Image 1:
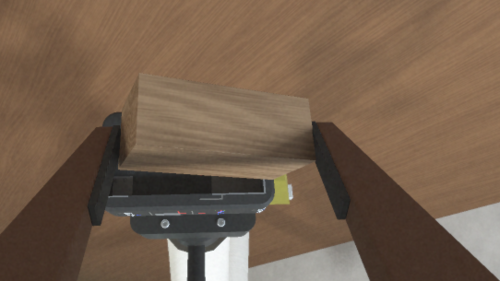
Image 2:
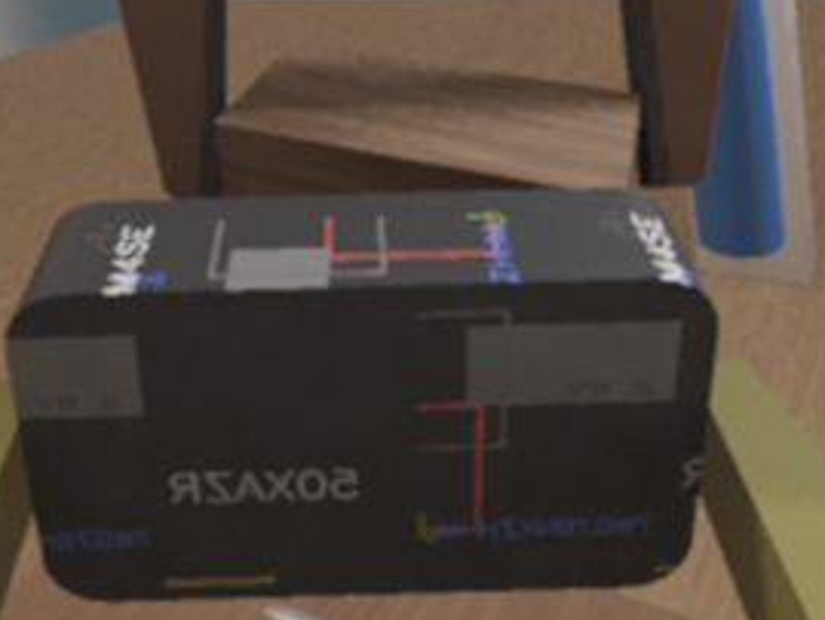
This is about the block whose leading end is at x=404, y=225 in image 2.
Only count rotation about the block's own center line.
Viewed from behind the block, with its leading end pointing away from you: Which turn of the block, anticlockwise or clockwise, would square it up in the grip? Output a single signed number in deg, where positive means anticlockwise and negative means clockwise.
0

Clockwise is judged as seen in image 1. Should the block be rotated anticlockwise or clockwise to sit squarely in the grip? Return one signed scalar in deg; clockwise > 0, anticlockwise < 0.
0

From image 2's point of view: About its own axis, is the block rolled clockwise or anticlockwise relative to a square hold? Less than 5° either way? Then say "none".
none
